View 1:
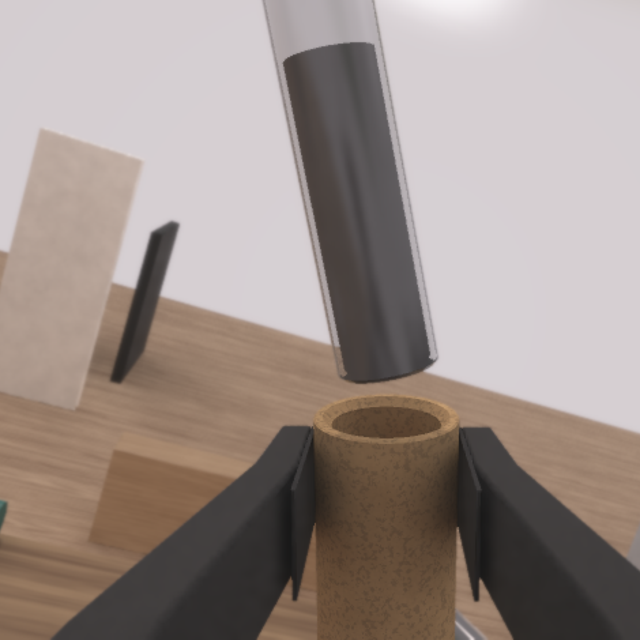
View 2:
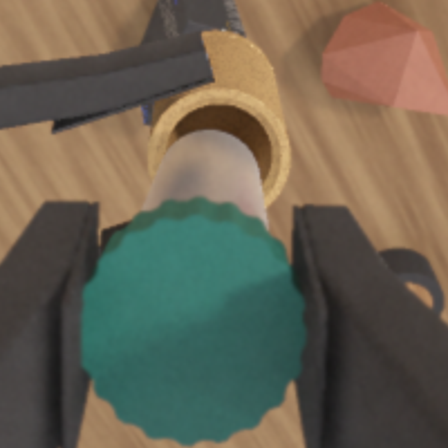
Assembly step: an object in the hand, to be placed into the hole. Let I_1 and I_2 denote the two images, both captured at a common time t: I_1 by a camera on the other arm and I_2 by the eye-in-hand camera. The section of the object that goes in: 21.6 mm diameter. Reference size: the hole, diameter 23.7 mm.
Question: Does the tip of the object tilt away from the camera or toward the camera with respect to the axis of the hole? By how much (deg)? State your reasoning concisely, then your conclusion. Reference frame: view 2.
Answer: If it were straight, the object would be seen about 19° from end-on
It's seen about 9° from end-on
Its rear end leans 19 - 9 = 10° toward the camera, so its tip points away from the camera
Answer: 10° away

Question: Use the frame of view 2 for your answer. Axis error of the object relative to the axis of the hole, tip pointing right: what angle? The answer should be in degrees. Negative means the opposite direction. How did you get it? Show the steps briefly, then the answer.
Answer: Tip at (208,180)
50 mm back along its center line: (203,224)
If it were straight, that would be at (209,278)
The difference has a component of 4.7 px left
At about 5.86 px/mm, that's 4.7 / 5.86 = 0.8 mm
Its rear end leans asin(0.8 / 50) = 1° that way, so its tip points right
Answer: 1

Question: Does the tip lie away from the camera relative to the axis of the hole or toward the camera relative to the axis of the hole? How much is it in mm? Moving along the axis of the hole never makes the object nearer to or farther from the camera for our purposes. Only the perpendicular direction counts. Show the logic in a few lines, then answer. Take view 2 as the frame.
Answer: View 2: tip at (208,180), hole at (218,158)
View 1: tip at (388,369), hole at (386,415)
Let g be the gap along the axis, d the offset away from view 2's camera, and s the offset to the right in view 2
s ≈ -2.3 mm
In view 2 it looks 4.6 mm out along the axis: 0.31 g + 0.95 d + 0.01 s = 4.6
In view 1 it looks 9.5 mm out along the axis: 0.95 g - 0.09 d + 0.31 s = 9.5
Solving: g = 10.9 mm, d = 1.3 mm
Answer: 1.3 mm away

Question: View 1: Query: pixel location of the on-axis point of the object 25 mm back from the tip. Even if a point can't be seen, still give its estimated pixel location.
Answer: (366,252)

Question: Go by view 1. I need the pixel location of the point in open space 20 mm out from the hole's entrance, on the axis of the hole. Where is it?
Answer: (386,324)

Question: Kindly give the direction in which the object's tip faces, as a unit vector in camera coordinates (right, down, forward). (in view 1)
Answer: [0.18, 0.97, 0.15]

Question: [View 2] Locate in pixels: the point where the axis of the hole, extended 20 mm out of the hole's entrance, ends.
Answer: (220,189)

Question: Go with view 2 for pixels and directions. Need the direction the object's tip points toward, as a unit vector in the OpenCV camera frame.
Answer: [0.01, 0.00, 1.00]

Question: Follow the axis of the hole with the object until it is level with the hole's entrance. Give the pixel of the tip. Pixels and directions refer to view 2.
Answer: (208,163)

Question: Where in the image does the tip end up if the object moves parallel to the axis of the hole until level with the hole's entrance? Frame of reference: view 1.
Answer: (388,419)
